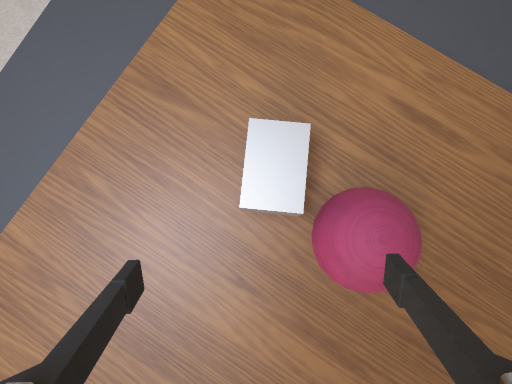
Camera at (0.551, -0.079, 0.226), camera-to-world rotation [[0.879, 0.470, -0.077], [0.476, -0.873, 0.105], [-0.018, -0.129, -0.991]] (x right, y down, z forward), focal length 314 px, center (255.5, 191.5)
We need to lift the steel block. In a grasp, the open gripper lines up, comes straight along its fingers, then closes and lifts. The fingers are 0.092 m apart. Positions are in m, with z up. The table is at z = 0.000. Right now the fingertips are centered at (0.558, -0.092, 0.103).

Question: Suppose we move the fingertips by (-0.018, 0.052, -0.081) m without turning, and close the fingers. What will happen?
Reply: It's held firmly, and lifts cleanly.

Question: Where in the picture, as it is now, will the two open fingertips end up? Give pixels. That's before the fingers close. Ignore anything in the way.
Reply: (205, 174) and (345, 170)
